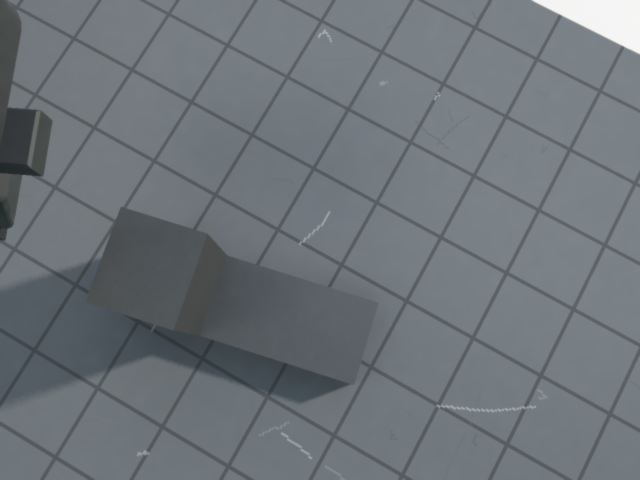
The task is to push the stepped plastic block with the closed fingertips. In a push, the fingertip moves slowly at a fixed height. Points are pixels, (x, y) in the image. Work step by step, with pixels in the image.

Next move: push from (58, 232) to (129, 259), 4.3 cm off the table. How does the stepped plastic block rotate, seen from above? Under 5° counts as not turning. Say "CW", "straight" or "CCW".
Center of mass: (208, 292)
The line of the push goes through the center of mass.
That leaves almost no lever to turn it.
Answer: straight
